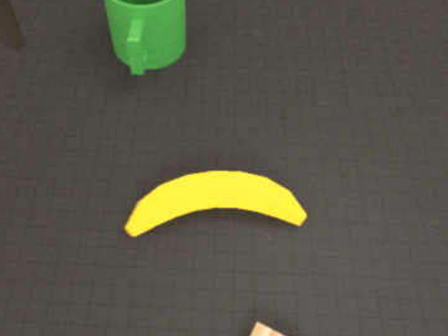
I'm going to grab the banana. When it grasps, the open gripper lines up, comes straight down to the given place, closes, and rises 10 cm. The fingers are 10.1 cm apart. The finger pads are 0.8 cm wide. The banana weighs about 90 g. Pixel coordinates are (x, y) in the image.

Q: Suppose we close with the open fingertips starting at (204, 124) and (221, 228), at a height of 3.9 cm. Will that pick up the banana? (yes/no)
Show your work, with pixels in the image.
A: Way in: clear.
Between the pads: nothing. They close 0.8 cm short of it.
Answer: no
